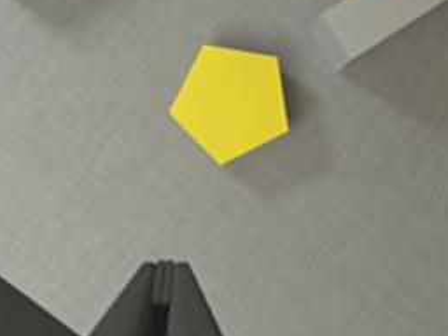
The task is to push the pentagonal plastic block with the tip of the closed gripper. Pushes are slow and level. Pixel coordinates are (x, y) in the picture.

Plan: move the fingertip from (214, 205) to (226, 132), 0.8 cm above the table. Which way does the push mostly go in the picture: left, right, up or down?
up

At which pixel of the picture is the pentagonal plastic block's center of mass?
(231, 104)

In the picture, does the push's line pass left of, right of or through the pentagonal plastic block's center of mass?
Through it

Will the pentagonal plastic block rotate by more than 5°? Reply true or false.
false
